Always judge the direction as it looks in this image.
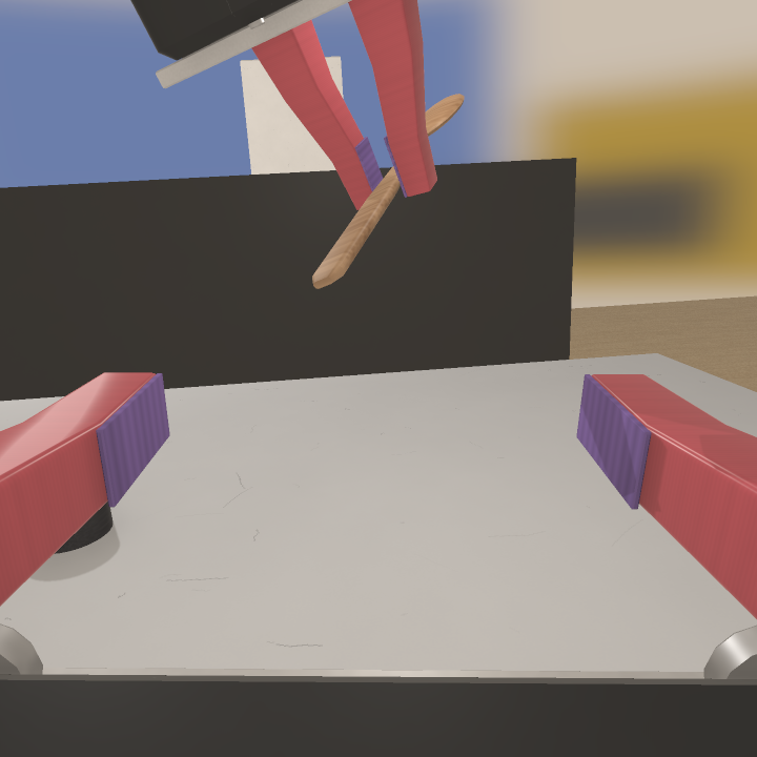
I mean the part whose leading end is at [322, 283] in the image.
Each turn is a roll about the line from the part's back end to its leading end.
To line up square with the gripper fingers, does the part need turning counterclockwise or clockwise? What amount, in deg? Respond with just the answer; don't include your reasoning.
clockwise, 10°

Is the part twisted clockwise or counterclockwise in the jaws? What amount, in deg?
counterclockwise, 10°
